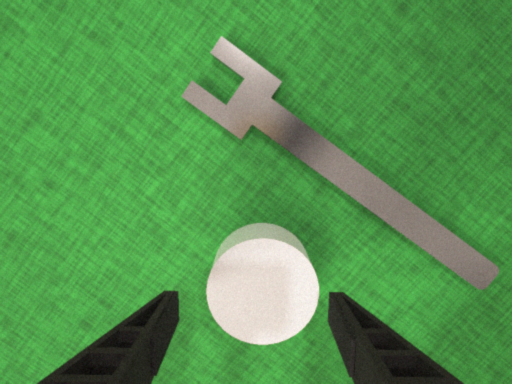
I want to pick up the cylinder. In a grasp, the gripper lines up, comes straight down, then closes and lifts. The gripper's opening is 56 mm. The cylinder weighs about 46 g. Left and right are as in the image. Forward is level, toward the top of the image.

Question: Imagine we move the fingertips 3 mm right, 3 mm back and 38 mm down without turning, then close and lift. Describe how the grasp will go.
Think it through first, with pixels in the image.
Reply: Open fingertips: (201, 275) and (317, 275)
Their height above the table: 10 mm
Way in: clear.
The fingers overlap it by 17 mm from their tips.
Width at the pads: 48 mm
Once gripped, the pads press on it head-on.
Weight: about 46 g
Center of mass: (262, 280), 1 mm horizontally from the middle of where it's gripped
The pads can hold that.
Answer: It's held firmly, and lifts cleanly.
